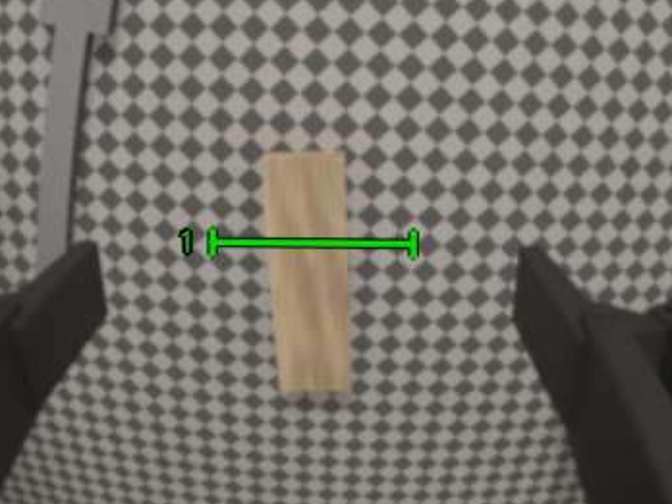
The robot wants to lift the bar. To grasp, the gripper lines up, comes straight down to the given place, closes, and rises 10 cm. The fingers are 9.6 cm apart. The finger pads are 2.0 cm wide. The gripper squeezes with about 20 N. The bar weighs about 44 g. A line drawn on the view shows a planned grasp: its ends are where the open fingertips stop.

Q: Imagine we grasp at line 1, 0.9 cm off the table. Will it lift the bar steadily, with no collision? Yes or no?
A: Yes
